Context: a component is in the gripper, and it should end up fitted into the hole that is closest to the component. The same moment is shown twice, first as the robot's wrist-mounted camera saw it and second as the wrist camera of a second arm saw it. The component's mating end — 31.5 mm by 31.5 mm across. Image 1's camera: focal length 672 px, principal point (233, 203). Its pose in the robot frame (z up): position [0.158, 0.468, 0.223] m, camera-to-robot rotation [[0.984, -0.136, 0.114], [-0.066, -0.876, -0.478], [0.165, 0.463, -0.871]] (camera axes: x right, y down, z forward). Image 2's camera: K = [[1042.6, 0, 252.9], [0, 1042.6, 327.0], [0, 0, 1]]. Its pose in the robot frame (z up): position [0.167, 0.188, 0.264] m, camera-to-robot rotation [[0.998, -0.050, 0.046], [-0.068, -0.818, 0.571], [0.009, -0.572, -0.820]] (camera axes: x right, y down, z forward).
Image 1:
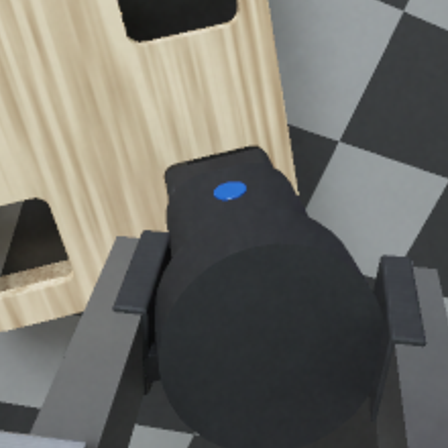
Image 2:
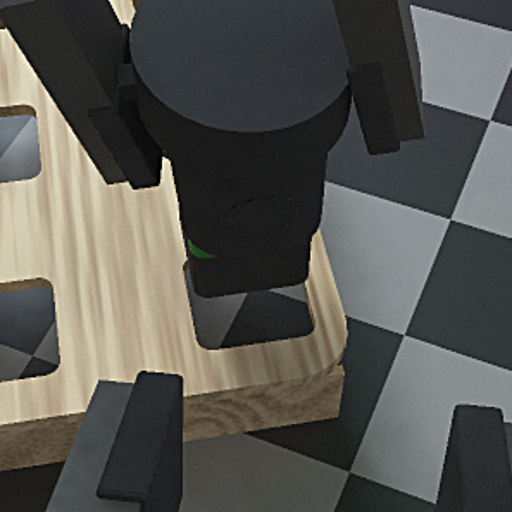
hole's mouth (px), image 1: (222, 199)
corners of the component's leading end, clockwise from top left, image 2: (181, 215), (285, 201), (307, 283), (197, 299)
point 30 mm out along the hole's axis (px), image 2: (248, 225)
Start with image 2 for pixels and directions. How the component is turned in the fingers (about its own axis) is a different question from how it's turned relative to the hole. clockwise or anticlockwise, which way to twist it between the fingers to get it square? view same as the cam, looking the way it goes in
clockwise
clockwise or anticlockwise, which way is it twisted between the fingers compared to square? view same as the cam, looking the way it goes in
anticlockwise
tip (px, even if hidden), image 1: (223, 201)
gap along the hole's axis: 12.9 mm
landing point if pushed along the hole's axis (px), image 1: (217, 183)
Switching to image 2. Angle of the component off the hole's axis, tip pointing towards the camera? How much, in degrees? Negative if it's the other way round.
0
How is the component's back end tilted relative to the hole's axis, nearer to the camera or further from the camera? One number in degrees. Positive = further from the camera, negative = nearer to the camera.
0
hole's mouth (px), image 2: (248, 295)
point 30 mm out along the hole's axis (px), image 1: (238, 247)
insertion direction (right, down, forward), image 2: [-0.01, 0.57, 0.82]
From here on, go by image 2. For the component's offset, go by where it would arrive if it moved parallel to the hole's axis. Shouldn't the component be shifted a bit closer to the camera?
Yes
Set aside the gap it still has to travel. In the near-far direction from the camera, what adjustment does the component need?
Move it nearer the camera.
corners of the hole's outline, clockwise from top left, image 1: (161, 167), (263, 142), (279, 230), (184, 253)
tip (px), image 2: (242, 249)
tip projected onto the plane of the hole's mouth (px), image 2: (242, 277)
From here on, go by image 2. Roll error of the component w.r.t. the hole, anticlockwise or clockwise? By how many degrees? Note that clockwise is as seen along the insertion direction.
0°
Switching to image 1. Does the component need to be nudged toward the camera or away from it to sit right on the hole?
Away from it
